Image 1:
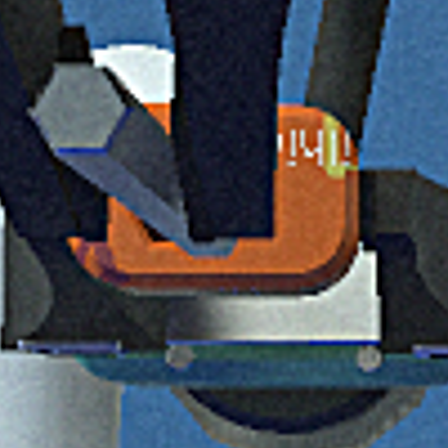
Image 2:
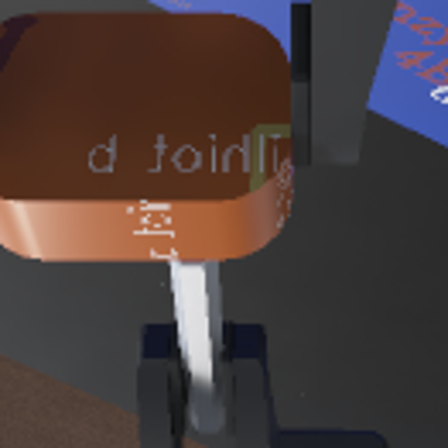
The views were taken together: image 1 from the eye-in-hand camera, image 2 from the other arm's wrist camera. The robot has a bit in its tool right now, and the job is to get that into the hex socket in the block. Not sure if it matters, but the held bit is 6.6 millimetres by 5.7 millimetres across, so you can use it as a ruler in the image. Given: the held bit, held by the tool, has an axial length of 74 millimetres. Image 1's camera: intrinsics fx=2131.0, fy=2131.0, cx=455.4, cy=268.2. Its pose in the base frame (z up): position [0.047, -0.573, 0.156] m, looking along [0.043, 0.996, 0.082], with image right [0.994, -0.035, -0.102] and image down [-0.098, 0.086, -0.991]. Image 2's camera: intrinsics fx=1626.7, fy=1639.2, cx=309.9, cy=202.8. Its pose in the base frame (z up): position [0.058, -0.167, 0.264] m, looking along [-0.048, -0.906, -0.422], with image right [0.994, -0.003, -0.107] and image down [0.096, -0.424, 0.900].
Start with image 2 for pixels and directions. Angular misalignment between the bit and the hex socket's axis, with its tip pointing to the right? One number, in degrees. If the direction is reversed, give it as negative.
2
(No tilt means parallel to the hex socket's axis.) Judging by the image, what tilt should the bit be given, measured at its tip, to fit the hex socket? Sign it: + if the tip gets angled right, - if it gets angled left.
-2°
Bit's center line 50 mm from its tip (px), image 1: (136, 160)
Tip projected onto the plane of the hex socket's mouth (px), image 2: (170, 111)
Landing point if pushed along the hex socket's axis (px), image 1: (238, 262)
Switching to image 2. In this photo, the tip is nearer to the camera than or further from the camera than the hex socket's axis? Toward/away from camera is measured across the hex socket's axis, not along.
Further
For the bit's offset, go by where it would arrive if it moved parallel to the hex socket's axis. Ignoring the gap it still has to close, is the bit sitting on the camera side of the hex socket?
No
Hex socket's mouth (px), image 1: (167, 215)
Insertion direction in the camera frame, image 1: [-0.03, 0.08, 1.00]
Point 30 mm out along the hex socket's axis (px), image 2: (121, 260)
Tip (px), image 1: (211, 229)
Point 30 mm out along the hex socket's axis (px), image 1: (136, 183)
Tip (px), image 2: (192, 246)
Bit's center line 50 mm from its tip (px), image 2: (204, 371)
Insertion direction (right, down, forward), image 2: [0.00, -0.42, -0.91]
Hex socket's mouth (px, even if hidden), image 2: (93, 154)
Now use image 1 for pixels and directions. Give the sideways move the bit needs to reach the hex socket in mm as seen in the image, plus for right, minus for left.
-8.3 mm
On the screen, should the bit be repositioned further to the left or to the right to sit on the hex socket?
It should be repositioned further to the left.
